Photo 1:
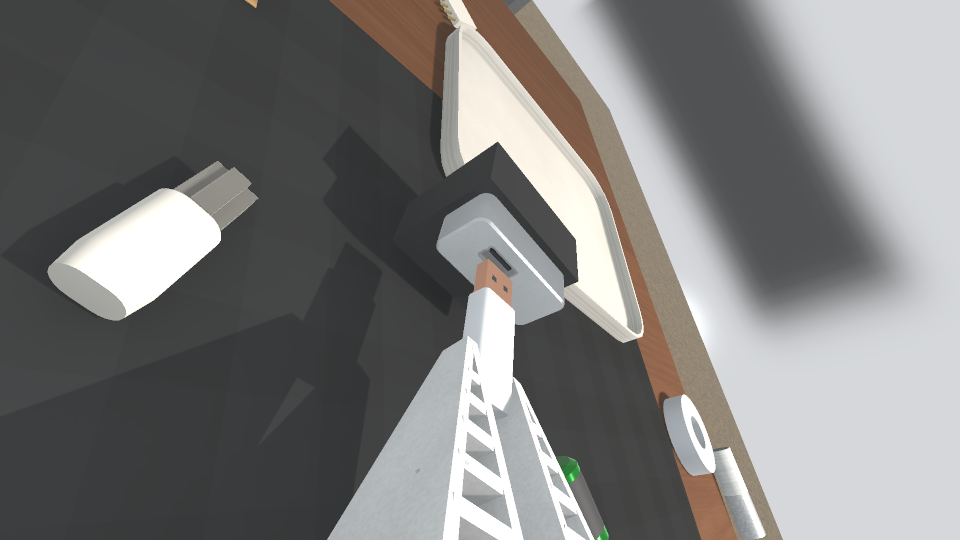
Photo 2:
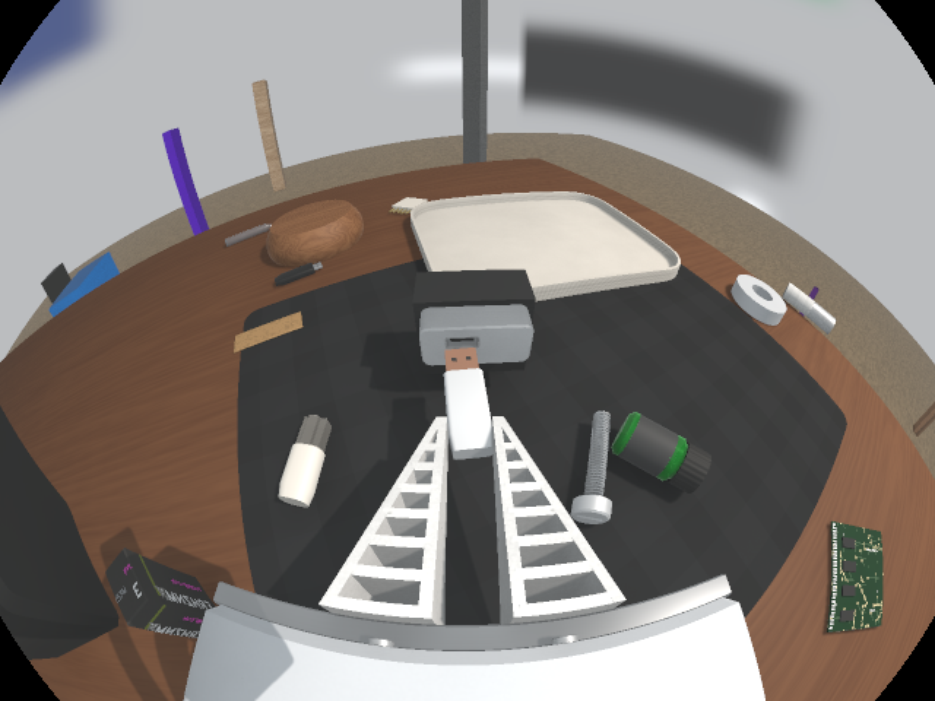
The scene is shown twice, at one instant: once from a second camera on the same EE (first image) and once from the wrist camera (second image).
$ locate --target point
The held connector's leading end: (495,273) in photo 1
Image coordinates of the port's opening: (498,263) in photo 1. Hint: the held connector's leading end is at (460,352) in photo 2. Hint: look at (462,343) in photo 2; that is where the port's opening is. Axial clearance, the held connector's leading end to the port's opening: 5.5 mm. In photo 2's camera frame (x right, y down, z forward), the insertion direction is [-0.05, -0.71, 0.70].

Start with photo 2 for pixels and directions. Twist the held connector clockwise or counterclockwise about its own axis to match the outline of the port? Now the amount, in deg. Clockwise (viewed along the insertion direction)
clockwise, 0.4°
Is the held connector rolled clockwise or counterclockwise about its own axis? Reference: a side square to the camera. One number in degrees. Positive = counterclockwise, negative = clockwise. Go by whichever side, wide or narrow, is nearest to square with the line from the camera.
-3.4
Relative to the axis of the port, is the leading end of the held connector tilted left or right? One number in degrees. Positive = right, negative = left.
-3.1
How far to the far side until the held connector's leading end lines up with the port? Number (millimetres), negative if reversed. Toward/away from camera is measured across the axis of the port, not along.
+0.4
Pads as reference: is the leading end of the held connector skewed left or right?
left
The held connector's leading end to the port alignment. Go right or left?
right
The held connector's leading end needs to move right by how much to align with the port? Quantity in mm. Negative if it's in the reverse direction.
+1.1
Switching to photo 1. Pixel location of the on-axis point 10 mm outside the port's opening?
(494,286)
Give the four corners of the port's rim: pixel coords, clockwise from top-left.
(479,254), (492,247), (516,272), (503,279)
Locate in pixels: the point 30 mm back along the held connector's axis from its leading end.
(487,357)
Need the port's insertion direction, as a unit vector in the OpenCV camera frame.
[0.12, -0.67, 0.73]
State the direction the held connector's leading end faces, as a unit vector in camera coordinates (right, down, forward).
[0.09, -0.71, 0.70]
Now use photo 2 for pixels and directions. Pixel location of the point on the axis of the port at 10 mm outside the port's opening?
(463,361)
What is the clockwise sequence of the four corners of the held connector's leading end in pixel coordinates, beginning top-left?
(444,349), (475,346), (475,355), (445,357)
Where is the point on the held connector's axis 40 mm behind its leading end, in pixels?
(471,442)
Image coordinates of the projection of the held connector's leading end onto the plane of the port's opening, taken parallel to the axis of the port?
(459,342)
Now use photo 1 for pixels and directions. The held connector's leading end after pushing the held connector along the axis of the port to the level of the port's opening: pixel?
(496,261)
